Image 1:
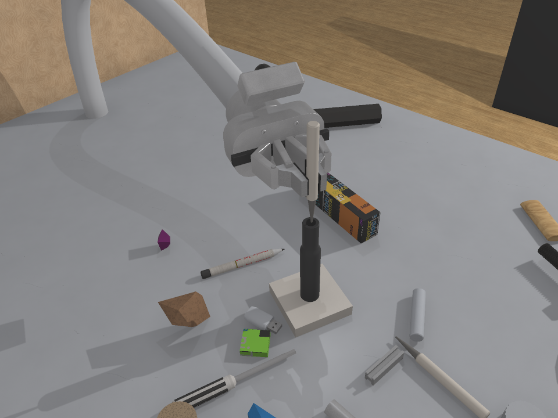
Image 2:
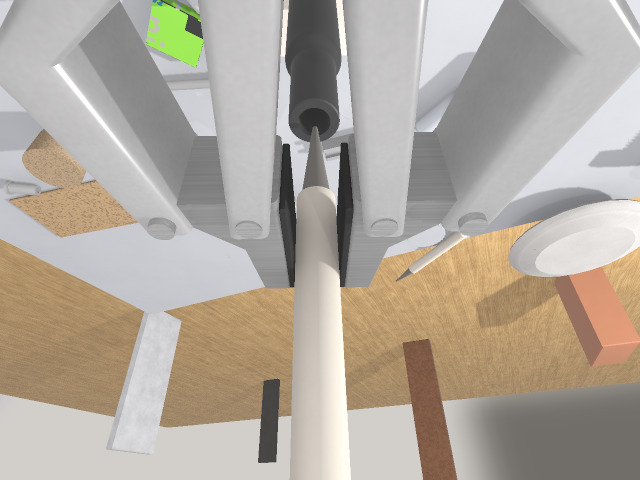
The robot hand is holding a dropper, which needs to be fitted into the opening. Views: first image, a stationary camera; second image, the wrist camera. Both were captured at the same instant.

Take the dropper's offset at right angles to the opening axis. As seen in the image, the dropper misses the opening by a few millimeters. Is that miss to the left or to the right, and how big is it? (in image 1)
To the right, 0.8 mm
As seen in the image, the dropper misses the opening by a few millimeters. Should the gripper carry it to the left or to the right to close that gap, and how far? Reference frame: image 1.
To the left, 0.8 mm
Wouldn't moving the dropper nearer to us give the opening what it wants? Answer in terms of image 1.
No
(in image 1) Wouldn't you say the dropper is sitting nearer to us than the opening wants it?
Yes
